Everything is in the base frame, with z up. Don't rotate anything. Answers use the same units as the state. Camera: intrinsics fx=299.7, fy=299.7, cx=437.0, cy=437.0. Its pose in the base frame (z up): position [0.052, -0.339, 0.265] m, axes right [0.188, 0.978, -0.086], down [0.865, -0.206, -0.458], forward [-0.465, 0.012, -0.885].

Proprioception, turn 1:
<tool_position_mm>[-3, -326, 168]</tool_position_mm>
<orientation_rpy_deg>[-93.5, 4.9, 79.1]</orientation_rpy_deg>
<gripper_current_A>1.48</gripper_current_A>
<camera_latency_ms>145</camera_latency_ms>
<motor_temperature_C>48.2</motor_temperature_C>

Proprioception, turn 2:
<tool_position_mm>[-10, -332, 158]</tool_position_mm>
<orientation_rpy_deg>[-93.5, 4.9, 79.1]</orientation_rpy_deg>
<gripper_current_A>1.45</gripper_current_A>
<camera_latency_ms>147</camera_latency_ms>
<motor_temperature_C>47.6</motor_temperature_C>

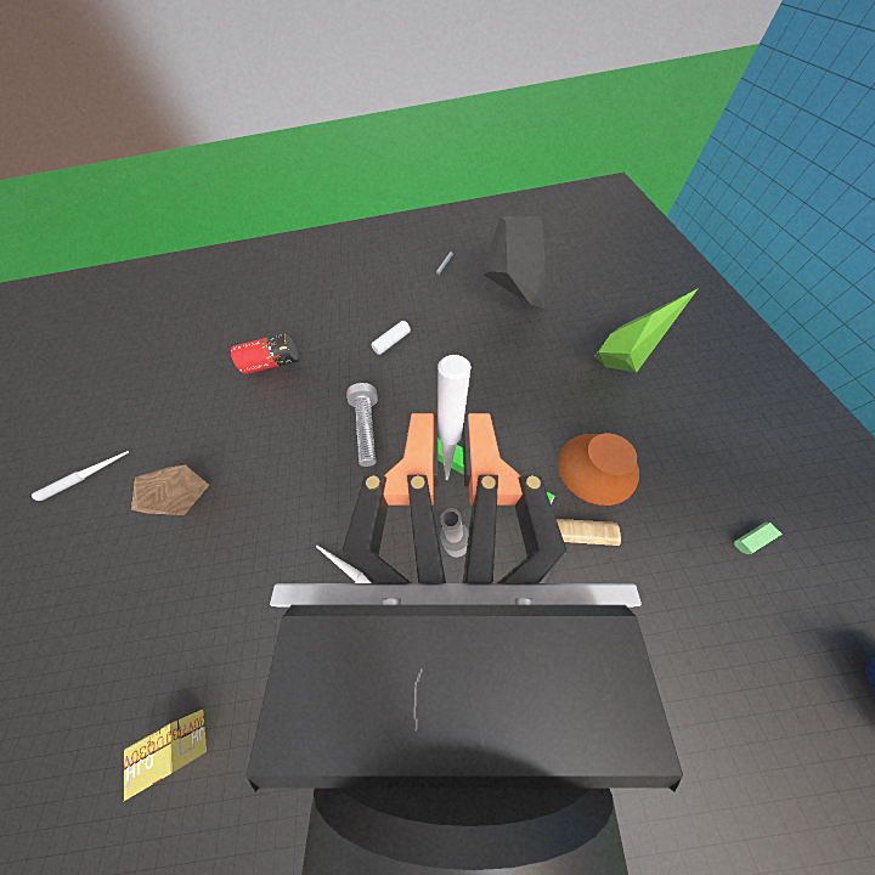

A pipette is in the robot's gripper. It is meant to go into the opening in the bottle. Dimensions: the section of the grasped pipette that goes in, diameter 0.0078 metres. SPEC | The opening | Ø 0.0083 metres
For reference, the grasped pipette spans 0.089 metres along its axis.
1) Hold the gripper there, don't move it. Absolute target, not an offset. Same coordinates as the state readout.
[-10, -332, 158]
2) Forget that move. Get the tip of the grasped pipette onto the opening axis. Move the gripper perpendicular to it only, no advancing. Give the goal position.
[10, -334, 158]
